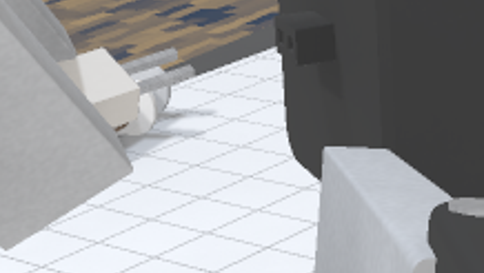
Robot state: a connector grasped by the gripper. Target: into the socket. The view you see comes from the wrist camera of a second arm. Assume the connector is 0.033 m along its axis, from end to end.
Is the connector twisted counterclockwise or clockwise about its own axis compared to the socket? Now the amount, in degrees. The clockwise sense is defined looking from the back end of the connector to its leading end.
clockwise, 25 deg

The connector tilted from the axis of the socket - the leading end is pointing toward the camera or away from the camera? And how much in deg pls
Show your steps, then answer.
If it were straight, the connector would be seen about 77° from end-on
It's seen about 62° from end-on
Its back end leans 77 - 62 = 15° toward the camera, so its leading end points away from the camera
So: away, 15 deg

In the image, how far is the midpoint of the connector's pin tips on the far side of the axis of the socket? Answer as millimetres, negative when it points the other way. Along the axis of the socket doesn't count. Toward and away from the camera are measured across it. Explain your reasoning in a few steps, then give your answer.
Leading end at (183, 62), socket at (285, 40)
Gap along the axis ≈ 13.1 mm
Pushed straight in, it lands at (294, 45)
Its miss has a component of 7.8 px toward the camera
Scale that way ≈ 2.52 px/mm
Offset = 7.8 / 2.52 = 3.1 mm
So: -3.1

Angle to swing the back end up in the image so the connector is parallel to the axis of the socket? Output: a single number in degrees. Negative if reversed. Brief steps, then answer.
Leading end at (183, 62)
10 mm back along its center line: (107, 87)
If it were straight, that would be at (97, 75)
The difference has a component of 13.3 px down in the image
At about 8.95 px/mm, that's 13.3 / 8.95 = 1.5 mm
Its back end leans asin(1.5 / 10) = 9° that way, so its leading end points up in the image
So: +9

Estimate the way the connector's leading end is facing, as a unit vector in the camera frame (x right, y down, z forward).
[0.87, -0.30, 0.38]

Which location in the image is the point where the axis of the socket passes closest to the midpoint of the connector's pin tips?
(176, 57)

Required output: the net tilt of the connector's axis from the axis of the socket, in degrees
17 deg
